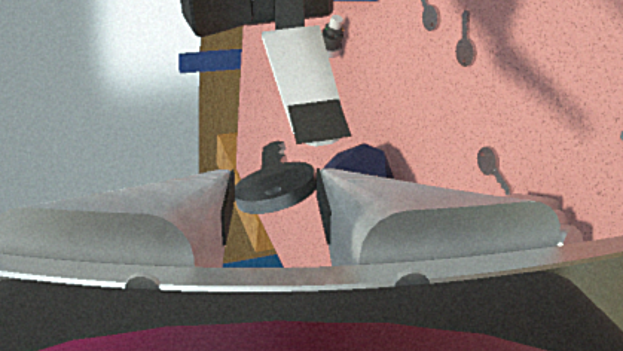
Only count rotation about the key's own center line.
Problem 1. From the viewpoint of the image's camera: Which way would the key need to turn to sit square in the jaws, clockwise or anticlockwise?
Clockwise
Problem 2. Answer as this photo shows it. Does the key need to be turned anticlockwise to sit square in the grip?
No
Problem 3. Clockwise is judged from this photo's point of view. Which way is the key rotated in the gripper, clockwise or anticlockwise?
Anticlockwise
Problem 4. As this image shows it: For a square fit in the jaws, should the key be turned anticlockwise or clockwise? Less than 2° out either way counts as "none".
Clockwise
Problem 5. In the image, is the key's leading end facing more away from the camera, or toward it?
Away
